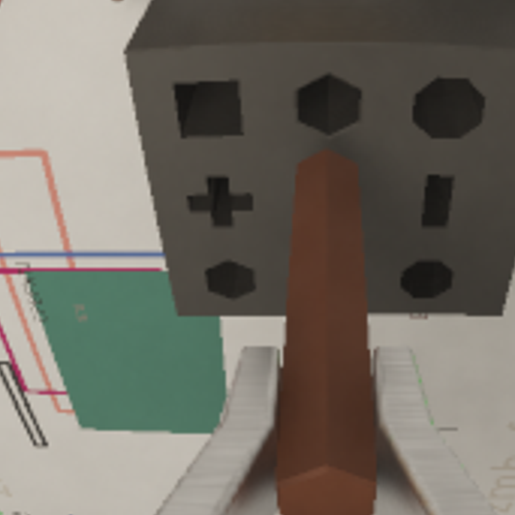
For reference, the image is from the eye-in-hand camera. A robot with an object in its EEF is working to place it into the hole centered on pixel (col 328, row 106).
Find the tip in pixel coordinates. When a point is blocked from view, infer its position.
(327, 177)

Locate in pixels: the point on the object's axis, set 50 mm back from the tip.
(326, 312)

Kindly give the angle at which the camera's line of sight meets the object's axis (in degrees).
30 degrees

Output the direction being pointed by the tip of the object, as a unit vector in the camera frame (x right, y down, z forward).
[0.00, -0.72, 0.70]

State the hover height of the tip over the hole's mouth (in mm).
12.3 mm

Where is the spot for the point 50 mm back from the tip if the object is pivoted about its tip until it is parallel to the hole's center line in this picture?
(328, 331)

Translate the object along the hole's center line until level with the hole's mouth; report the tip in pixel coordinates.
(326, 149)

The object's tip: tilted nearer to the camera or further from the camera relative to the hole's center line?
further

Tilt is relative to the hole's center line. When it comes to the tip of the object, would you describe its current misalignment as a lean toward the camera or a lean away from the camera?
Away

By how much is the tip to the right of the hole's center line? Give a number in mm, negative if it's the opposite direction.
-0.6

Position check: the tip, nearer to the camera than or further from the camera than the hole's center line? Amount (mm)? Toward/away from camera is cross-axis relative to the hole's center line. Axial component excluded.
further, 12.5 mm

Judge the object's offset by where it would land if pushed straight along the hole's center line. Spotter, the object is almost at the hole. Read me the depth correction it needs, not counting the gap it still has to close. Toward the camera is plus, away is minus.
+12.5 mm
